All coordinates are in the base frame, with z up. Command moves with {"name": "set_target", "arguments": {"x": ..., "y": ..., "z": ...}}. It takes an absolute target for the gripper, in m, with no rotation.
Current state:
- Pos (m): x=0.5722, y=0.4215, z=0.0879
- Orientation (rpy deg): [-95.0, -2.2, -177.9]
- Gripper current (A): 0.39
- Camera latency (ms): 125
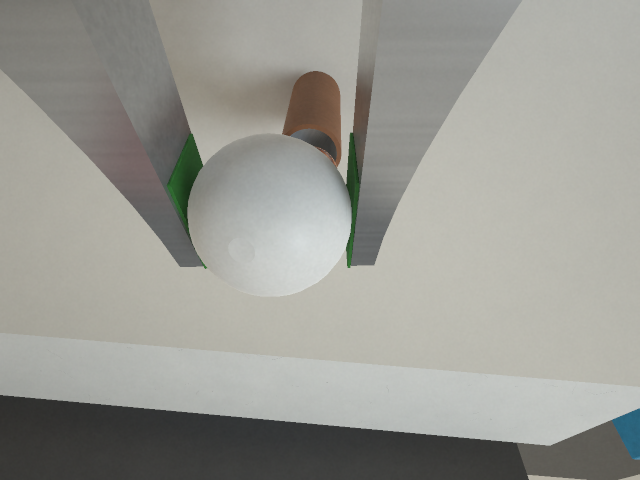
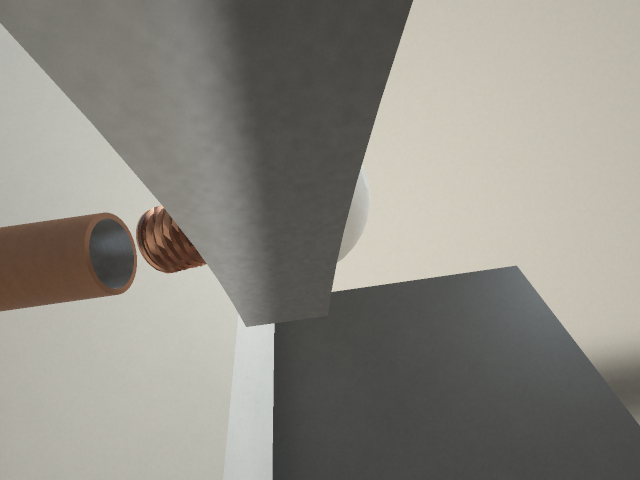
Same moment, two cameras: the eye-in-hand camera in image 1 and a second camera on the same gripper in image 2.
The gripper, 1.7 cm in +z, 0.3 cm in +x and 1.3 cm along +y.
{"name": "set_target", "arguments": {"x": 0.5752, "y": 0.4345, "z": 0.1049}}
